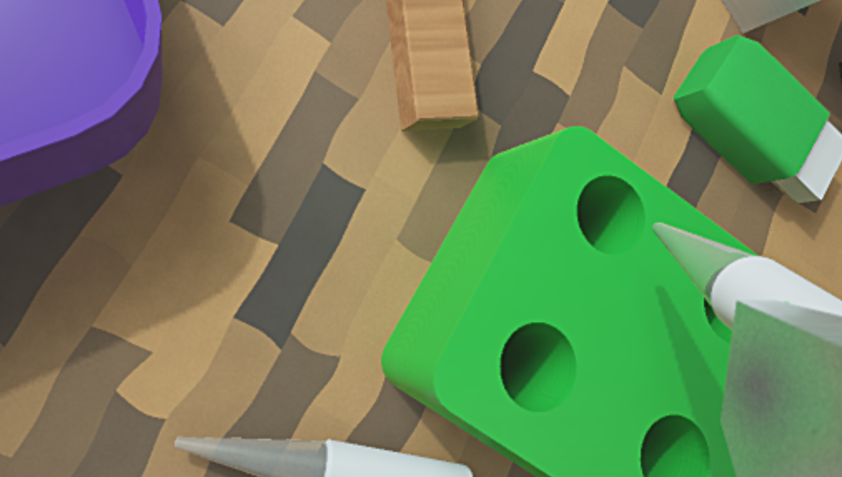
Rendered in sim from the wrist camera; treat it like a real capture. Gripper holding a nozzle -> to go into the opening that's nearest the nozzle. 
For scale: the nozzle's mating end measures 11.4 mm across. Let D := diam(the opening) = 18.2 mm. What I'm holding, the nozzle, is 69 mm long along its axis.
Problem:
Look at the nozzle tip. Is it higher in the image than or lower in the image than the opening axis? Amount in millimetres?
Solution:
lower, 3.9 mm

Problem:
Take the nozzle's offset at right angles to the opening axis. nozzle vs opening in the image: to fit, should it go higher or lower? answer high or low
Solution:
high

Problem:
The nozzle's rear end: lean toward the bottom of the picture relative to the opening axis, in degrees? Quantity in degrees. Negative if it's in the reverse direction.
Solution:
+20

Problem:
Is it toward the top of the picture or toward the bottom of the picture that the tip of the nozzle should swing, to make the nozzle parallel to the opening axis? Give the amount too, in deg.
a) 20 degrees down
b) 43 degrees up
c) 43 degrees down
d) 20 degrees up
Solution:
a

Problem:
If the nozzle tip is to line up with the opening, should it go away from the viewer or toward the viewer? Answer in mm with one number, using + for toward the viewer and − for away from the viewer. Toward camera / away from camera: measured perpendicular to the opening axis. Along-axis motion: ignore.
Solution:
-1.8

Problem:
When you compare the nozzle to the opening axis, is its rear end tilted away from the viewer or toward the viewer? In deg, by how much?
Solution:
toward, 19 degrees

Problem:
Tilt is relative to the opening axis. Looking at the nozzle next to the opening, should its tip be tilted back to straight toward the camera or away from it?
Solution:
Its tip should be tilted back toward the camera.

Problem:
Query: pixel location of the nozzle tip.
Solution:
[657, 227]

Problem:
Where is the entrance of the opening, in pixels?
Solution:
[611, 214]

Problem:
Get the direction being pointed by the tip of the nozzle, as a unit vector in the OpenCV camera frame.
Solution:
[0.00, -0.19, 0.98]

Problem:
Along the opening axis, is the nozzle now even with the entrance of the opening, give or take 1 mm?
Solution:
no

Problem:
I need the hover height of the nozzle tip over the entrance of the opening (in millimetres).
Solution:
16.1 mm

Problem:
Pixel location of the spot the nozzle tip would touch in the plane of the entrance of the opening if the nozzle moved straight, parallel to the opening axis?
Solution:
[607, 232]
